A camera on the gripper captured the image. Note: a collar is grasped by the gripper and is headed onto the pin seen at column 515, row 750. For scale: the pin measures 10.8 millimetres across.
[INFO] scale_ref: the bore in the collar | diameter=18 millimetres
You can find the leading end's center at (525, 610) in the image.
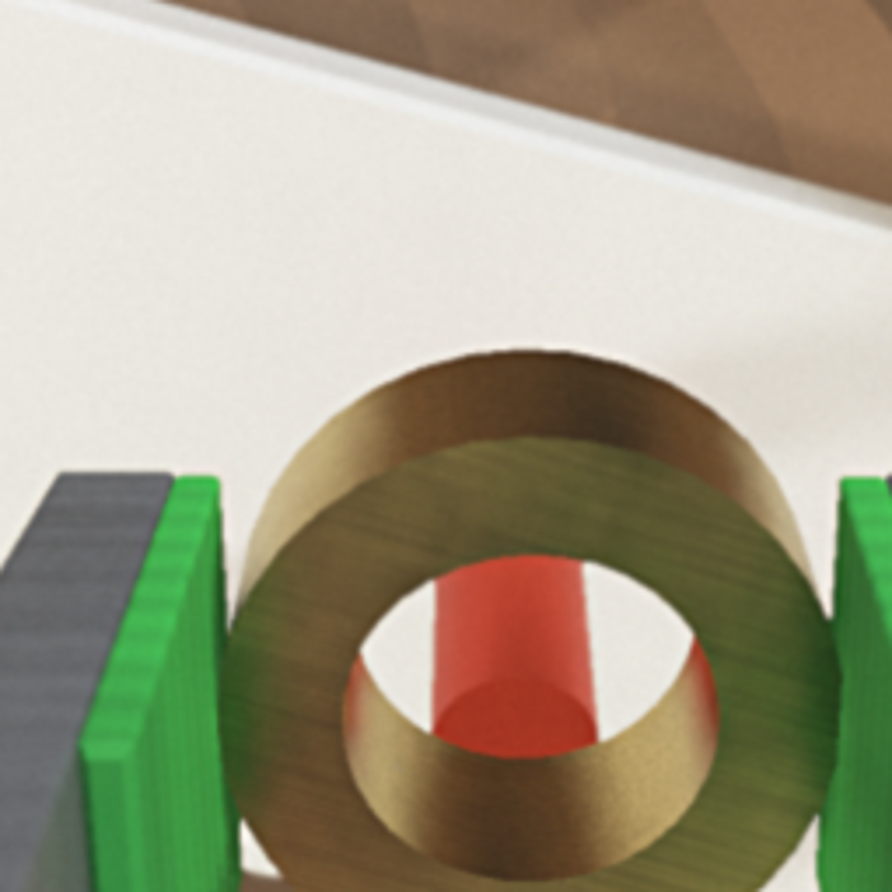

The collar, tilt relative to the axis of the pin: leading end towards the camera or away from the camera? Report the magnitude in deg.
Away, 2 degrees

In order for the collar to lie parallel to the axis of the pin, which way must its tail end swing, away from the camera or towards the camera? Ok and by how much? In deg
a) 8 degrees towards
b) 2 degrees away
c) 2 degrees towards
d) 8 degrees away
b

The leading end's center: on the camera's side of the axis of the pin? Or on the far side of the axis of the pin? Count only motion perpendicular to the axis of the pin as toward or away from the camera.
Camera's side
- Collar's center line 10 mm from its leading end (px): (530, 709)
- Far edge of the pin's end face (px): (517, 821)
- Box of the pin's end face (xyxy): [429, 678, 600, 821]
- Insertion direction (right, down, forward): [-0.01, -0.43, 0.90]
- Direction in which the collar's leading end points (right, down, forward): [-0.01, -0.39, 0.92]
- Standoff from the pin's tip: 15.8 mm
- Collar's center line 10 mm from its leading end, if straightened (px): (530, 717)
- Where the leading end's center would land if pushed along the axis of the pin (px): (519, 473)
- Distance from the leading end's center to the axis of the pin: 19.5 mm
